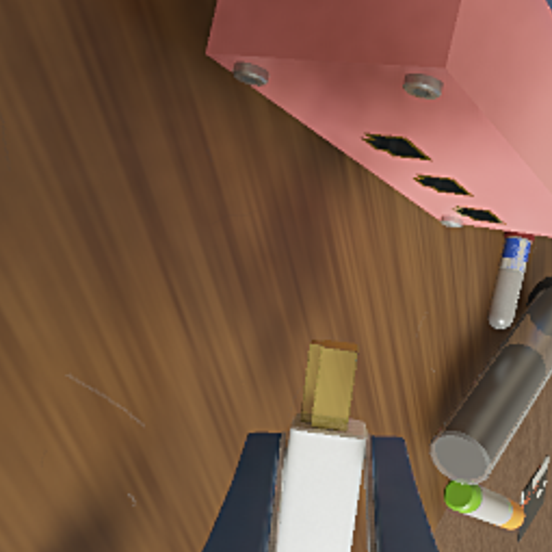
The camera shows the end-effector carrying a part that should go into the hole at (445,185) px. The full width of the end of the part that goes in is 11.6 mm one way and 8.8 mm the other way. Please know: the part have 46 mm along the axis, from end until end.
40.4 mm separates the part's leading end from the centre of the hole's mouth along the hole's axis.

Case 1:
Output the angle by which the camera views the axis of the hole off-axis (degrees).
78 deg
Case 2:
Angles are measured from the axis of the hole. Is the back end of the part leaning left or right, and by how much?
Right, 5°
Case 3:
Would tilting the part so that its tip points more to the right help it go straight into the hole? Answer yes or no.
yes
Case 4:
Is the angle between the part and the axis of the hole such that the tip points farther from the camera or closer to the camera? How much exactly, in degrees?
Closer, 8 deg
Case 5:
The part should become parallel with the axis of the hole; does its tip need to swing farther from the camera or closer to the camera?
Farther
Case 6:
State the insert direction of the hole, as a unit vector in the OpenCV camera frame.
[0.23, -0.97, -0.02]
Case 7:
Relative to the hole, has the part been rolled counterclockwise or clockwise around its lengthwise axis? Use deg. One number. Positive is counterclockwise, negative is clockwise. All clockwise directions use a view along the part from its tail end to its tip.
-28
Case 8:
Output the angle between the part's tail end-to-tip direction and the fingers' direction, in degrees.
70 deg
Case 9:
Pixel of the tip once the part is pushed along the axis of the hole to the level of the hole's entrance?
x=389, y=131
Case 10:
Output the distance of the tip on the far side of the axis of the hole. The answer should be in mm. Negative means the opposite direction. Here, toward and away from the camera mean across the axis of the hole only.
-33.4
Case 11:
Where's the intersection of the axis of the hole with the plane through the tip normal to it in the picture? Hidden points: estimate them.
x=403, y=362
